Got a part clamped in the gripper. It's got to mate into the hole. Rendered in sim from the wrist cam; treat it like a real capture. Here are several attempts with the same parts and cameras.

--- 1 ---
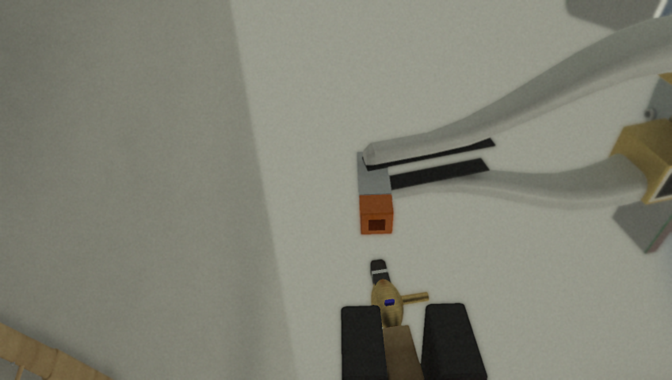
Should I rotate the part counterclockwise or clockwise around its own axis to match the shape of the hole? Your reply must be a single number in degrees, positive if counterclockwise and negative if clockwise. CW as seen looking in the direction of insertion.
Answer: 0
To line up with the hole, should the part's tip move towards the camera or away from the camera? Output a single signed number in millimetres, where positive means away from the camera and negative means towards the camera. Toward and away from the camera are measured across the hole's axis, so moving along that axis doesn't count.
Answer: -6.4
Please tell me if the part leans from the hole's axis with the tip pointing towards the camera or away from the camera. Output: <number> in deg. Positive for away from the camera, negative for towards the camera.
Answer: -3
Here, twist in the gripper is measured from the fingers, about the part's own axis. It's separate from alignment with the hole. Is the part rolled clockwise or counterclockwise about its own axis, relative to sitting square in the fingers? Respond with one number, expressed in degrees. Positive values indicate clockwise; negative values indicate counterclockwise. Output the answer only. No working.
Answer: 0
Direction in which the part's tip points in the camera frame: [-0.15, -0.72, 0.67]

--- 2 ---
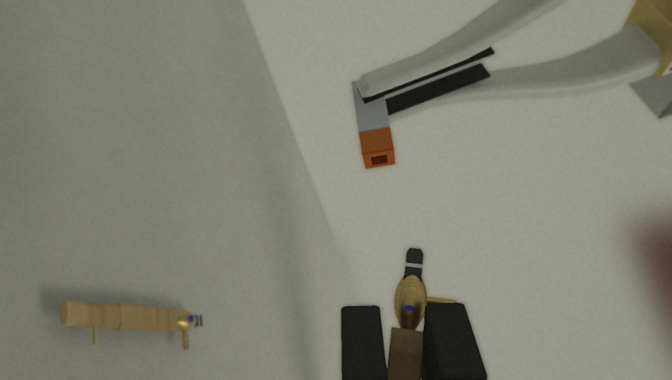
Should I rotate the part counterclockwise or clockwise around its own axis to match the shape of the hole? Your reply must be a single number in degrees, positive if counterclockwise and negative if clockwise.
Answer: +1
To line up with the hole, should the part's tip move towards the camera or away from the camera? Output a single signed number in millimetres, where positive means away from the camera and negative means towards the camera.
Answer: 0.0
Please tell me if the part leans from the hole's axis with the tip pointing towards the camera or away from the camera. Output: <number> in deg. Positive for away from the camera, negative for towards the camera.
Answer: -11
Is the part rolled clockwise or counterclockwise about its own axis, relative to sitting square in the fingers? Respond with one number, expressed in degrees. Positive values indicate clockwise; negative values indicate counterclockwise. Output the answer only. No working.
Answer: -7
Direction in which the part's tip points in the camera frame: [0.14, -0.96, 0.25]

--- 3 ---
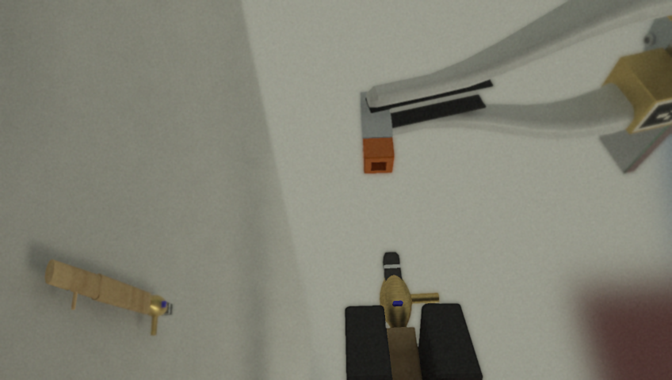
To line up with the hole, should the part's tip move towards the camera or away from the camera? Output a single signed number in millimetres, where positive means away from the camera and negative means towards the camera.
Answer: +0.7
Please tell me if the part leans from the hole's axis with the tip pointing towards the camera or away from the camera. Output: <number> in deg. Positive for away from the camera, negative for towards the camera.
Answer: -1
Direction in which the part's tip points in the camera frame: [-0.04, -0.86, 0.51]

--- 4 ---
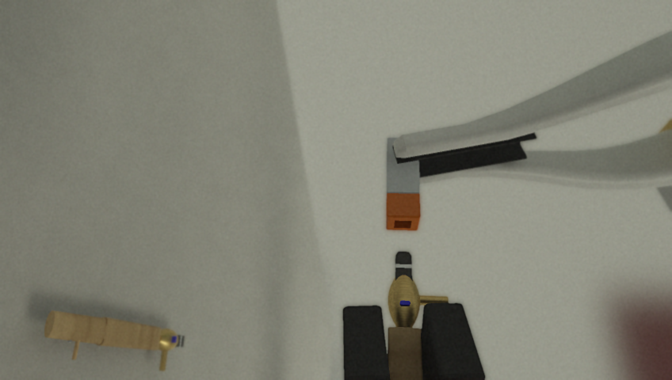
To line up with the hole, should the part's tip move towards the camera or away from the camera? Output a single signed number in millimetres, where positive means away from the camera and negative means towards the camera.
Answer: 0.0
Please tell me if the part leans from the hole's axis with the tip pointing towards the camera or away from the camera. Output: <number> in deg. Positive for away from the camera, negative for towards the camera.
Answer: 0
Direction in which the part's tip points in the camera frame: [0.06, -0.86, 0.50]

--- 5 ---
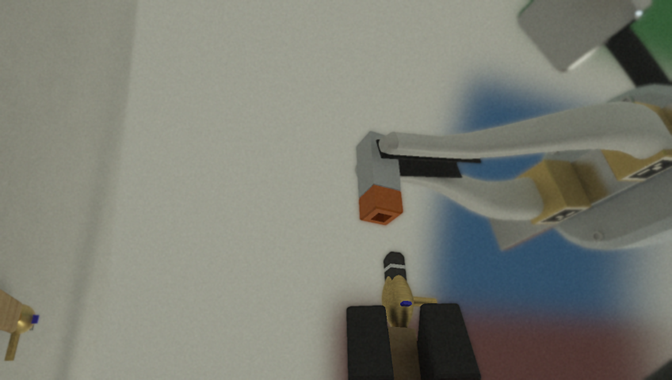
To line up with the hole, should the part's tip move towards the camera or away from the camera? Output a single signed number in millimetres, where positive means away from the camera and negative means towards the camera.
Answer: +0.7
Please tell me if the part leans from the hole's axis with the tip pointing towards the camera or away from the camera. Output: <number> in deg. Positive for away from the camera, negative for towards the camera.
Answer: 0
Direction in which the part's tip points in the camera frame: [-0.02, -0.86, 0.51]

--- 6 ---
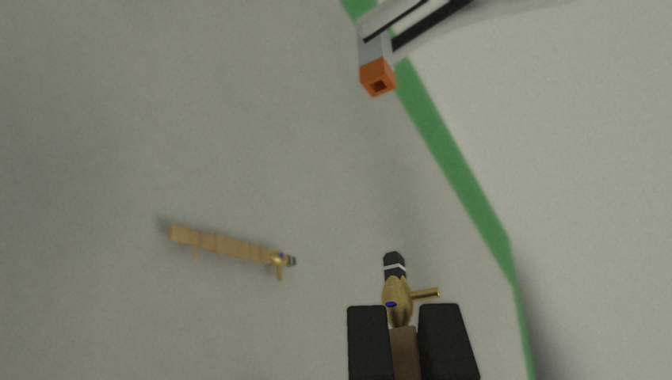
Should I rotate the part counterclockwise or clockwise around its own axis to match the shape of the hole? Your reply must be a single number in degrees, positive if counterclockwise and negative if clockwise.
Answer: 0
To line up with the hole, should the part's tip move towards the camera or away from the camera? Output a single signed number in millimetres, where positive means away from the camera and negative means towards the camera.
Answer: -0.1
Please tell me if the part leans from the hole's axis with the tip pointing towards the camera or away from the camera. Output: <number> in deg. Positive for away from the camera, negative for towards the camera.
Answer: 0
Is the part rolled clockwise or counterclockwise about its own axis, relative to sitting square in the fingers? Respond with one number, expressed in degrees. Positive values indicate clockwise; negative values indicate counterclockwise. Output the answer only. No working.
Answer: -29
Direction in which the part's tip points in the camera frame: [-0.02, -0.86, 0.51]

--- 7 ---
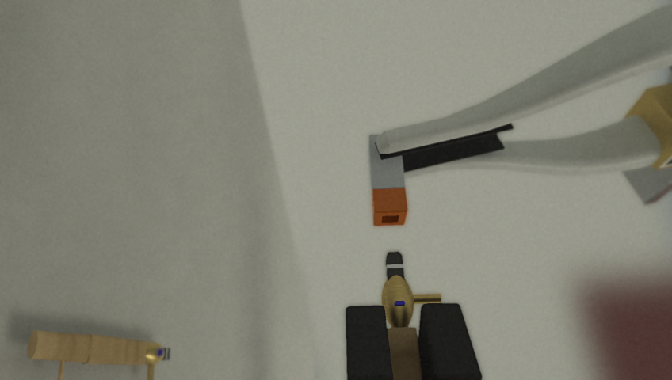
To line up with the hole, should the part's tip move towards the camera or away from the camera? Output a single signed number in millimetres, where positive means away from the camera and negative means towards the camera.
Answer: 0.0
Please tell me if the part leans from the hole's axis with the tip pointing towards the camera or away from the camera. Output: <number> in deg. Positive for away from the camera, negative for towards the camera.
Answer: 0
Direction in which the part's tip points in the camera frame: [-0.02, -0.86, 0.51]

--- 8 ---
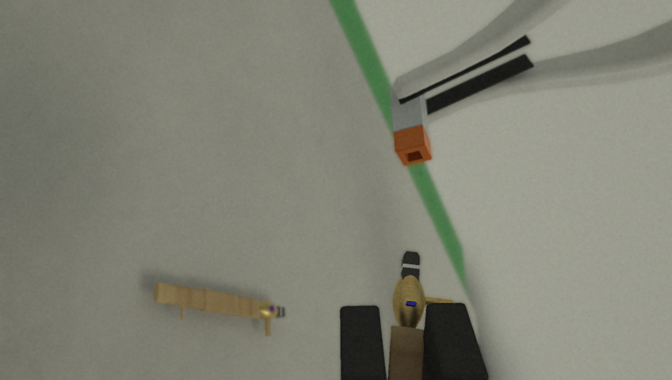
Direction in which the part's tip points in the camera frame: [0.13, -0.86, 0.49]
